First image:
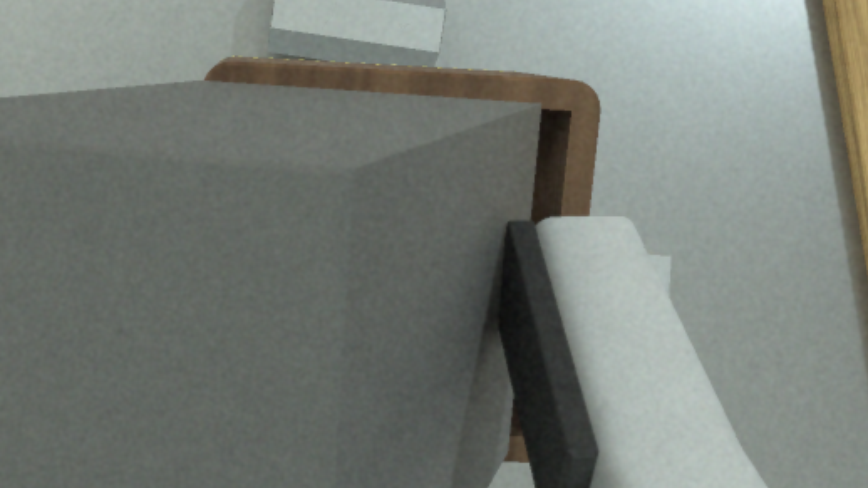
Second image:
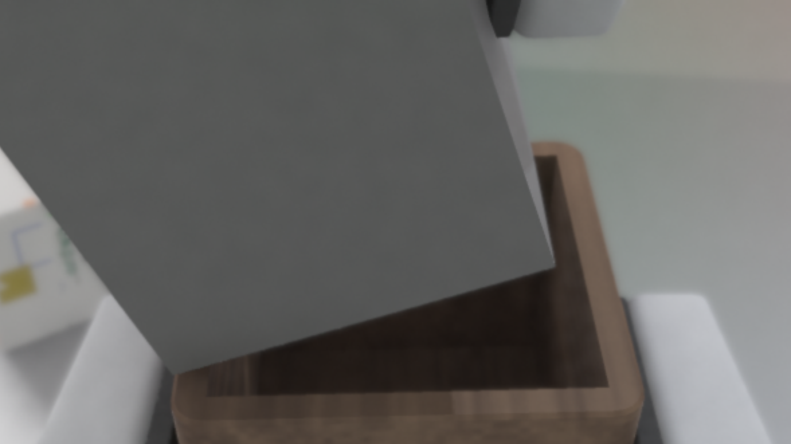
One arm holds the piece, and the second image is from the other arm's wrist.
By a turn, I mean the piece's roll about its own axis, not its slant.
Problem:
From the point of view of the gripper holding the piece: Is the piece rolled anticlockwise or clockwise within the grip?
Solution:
clockwise
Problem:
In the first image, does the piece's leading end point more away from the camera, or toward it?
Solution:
away
